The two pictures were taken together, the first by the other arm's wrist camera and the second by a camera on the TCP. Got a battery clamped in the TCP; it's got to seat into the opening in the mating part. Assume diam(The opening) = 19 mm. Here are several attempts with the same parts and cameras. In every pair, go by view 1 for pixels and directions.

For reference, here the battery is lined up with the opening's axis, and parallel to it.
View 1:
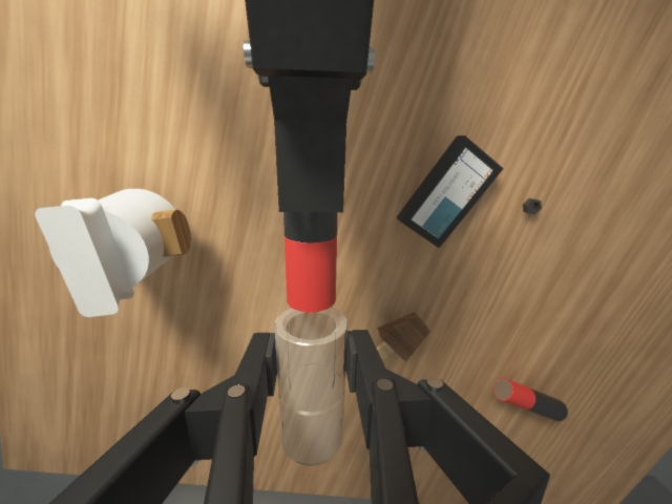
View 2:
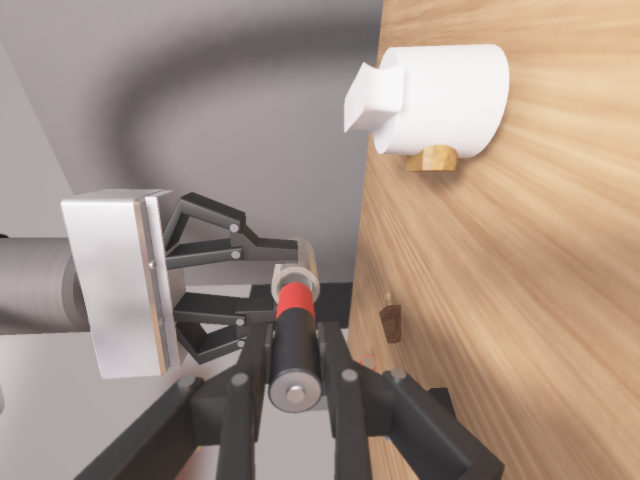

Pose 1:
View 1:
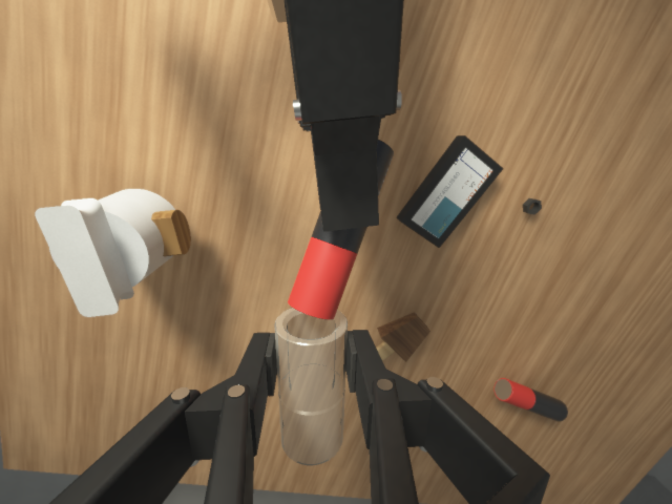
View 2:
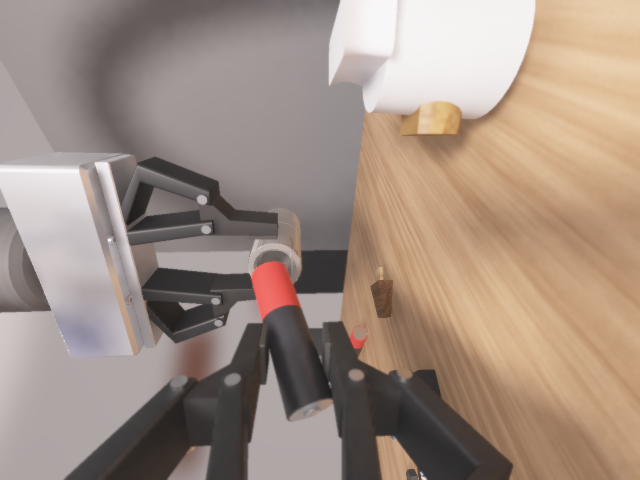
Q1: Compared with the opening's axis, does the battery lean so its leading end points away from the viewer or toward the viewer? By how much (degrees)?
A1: toward, 18°
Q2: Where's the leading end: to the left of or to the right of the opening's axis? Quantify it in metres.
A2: left, 0.0003 m
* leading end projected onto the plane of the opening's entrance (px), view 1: (310, 324)
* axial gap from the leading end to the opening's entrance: 0.0062 m

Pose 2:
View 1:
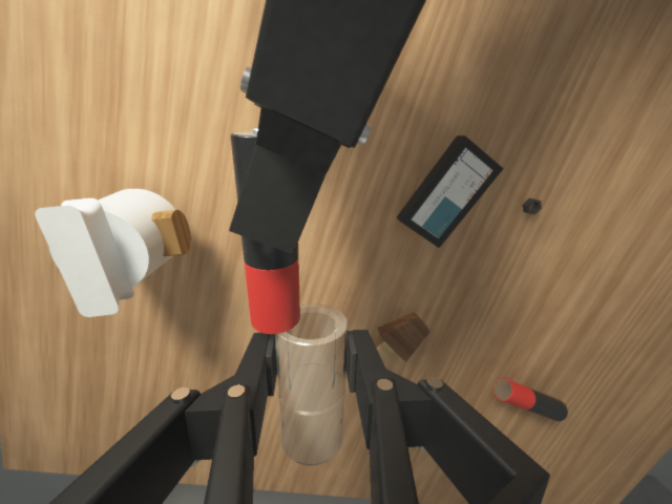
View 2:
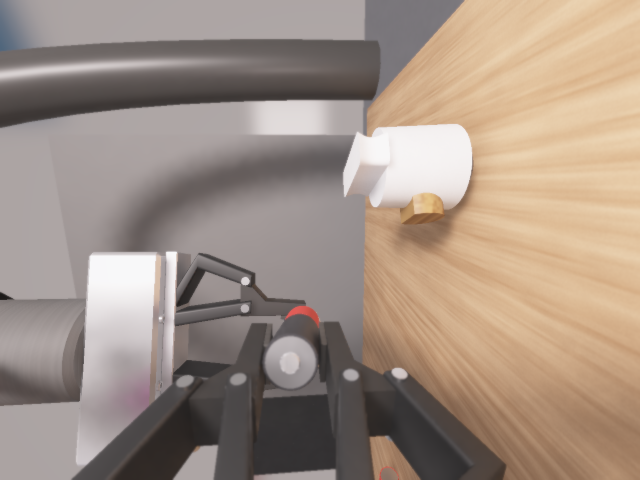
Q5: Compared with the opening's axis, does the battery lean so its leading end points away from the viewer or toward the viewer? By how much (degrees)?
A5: away, 5°
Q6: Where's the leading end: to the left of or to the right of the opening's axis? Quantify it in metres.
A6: left, 0.0134 m
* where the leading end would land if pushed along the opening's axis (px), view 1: (276, 323)
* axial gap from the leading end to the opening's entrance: 0.0022 m

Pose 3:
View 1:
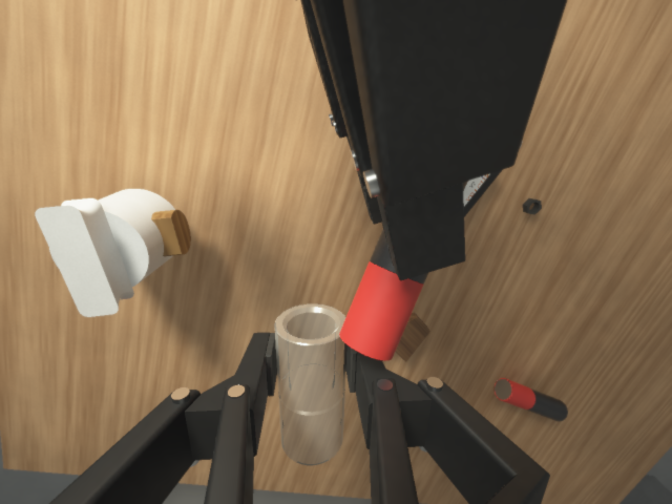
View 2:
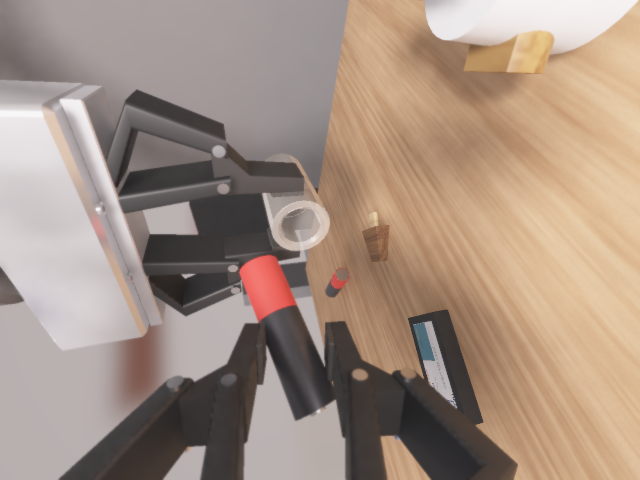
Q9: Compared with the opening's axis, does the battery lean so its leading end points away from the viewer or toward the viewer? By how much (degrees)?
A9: toward, 17°
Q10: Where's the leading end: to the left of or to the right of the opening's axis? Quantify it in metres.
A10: right, 0.0190 m
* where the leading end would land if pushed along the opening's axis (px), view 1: (364, 356)
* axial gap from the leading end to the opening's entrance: 0.0039 m
